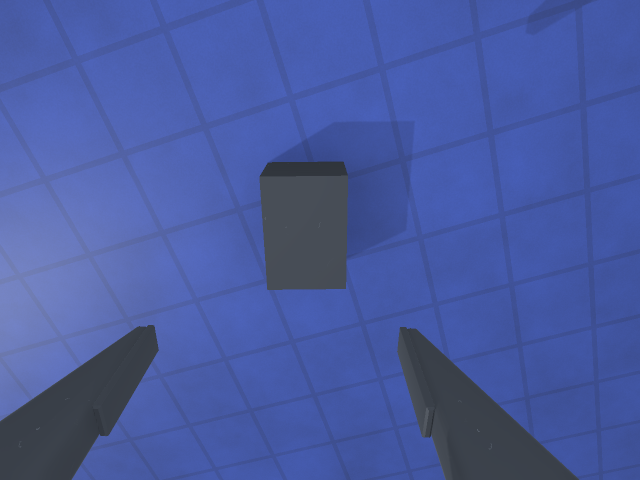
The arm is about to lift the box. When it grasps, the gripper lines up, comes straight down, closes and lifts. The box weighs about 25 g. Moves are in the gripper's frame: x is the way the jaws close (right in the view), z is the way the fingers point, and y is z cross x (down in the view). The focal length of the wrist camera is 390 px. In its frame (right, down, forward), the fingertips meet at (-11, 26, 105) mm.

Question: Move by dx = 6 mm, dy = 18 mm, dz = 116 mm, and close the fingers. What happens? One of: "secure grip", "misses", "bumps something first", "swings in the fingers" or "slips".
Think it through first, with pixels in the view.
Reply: Open fingertips: (251, 236) and (366, 238)
Their height above the table: 20 mm
Way in: clear.
The fingers overlap it by 15 mm from their tips.
Width at the pads: 43 mm
Once gripped, the pads press on it head-on.
Weight: about 25 g
Center of mass: (306, 224), 7 mm horizontally from the middle of where it's gripped
The pads can hold that.
Answer: secure grip

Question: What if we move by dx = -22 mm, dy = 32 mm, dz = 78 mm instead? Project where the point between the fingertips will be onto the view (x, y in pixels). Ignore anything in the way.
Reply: (250, 293)

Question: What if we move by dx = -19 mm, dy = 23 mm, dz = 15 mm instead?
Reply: (226, 367)

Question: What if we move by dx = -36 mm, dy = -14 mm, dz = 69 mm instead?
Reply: (205, 208)

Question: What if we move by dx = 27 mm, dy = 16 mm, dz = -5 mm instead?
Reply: (375, 399)

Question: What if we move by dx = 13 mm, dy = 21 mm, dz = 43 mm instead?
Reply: (322, 315)

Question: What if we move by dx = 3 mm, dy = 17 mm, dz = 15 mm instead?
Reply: (293, 354)

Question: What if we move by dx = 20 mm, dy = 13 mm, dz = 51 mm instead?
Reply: (340, 287)

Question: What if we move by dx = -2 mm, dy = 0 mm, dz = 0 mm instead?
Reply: (272, 338)
